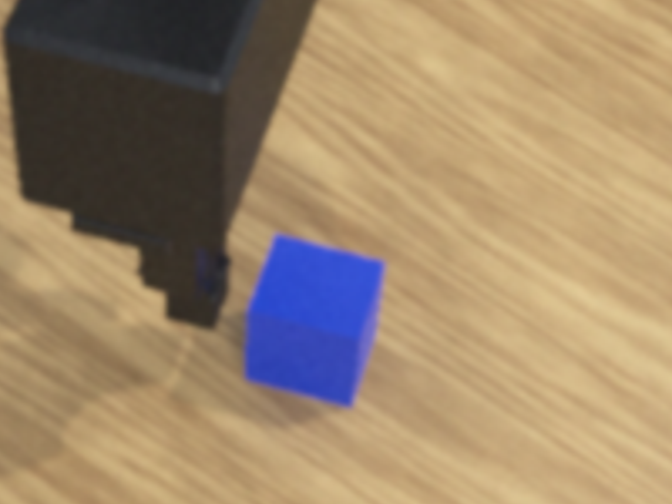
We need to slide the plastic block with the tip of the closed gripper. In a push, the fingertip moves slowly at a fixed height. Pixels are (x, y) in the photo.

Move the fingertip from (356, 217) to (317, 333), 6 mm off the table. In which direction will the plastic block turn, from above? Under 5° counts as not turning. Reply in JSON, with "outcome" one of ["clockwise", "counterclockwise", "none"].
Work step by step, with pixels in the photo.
In the photo, it goes mostly down.
The center of mass is at (314, 321). Projected to the push's height, it's at (311, 345).
The push's line passes through the center of mass.
Pushing down, through the center of mass, slides it with almost no turn.
Answer: {"outcome": "none"}
